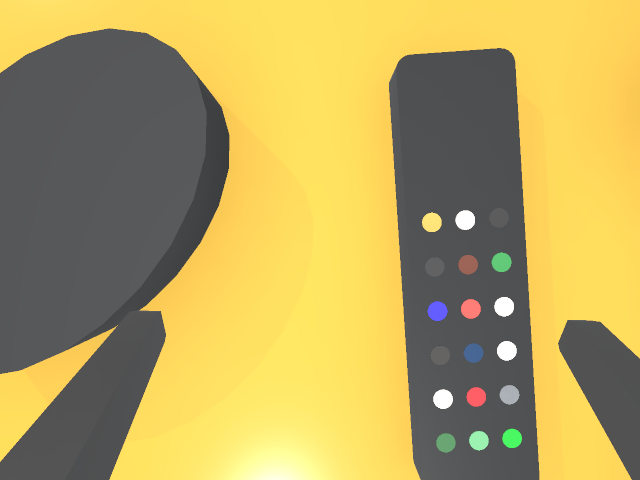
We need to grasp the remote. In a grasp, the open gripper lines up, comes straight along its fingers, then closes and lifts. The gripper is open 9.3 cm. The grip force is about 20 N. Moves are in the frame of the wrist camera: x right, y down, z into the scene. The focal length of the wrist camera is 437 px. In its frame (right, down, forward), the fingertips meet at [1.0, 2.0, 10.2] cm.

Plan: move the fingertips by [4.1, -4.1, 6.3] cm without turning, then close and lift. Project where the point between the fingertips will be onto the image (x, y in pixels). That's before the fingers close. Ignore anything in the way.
[454, 184]

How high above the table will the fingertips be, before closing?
0.8 cm

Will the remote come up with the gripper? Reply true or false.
true

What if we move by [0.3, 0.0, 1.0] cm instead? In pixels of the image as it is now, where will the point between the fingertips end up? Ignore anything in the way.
[369, 319]

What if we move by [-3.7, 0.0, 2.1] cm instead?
[223, 312]

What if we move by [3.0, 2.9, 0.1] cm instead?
[491, 451]

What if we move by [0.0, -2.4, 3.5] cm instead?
[351, 228]
